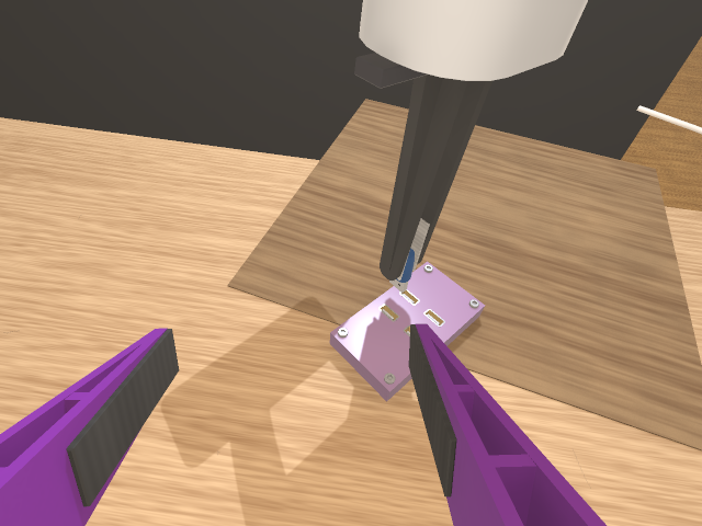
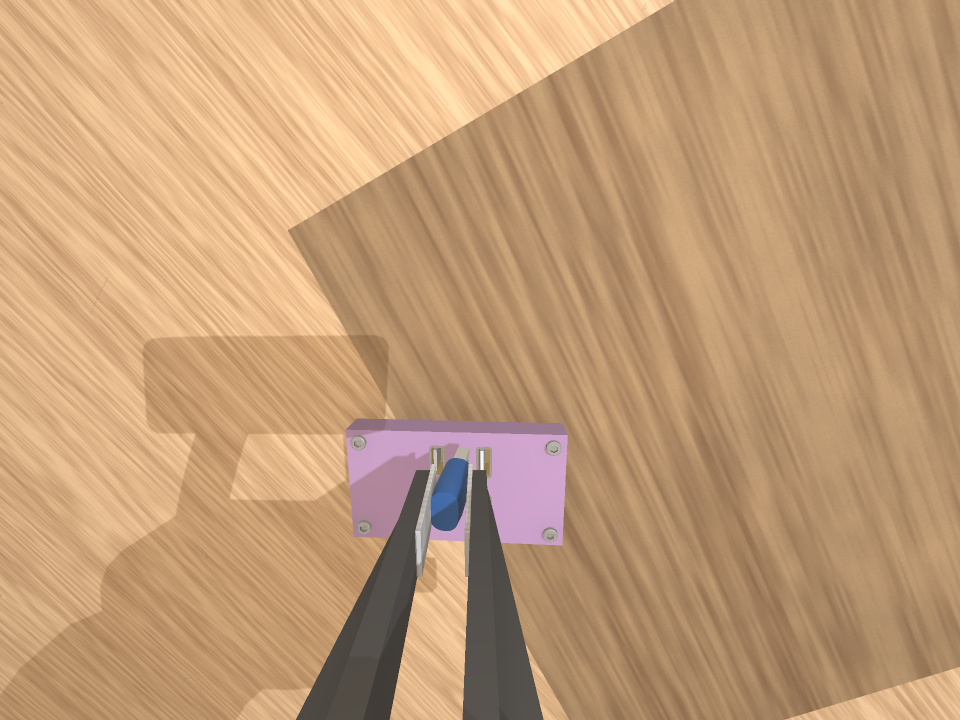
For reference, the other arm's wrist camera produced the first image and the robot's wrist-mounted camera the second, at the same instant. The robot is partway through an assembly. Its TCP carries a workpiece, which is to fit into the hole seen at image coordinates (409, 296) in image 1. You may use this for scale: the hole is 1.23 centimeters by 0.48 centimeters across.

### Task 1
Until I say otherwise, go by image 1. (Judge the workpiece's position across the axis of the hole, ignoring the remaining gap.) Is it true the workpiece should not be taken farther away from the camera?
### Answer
No
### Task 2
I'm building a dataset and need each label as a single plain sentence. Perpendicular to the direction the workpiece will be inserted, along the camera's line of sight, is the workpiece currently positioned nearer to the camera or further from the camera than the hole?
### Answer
It is positioned nearer to the camera.
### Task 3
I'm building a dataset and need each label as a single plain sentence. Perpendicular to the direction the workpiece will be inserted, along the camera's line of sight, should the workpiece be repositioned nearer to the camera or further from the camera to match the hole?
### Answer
It should be repositioned further from the camera.
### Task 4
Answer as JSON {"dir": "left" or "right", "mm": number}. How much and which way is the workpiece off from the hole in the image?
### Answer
{"dir": "left", "mm": 9.2}
